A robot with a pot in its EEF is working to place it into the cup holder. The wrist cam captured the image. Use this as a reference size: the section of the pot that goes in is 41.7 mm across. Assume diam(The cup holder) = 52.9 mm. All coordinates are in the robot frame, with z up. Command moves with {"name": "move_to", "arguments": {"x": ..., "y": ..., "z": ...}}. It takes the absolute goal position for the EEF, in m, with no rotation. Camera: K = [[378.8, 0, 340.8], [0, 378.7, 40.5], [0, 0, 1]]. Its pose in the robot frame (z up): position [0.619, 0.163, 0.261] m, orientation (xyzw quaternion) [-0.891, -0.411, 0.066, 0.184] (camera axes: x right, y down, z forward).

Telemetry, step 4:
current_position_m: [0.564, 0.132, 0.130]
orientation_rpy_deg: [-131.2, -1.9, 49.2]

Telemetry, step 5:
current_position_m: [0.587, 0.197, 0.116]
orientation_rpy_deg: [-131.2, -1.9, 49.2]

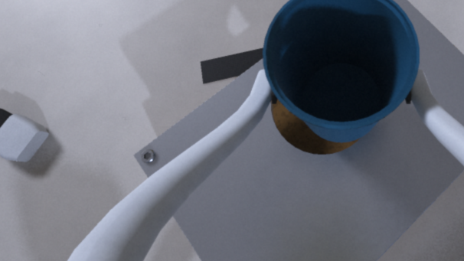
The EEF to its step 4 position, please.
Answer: {"name": "move_to", "arguments": {"x": 0.564, "y": 0.132, "z": 0.130}}
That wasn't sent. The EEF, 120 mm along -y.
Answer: {"name": "move_to", "arguments": {"x": 0.587, "y": 0.077, "z": 0.116}}
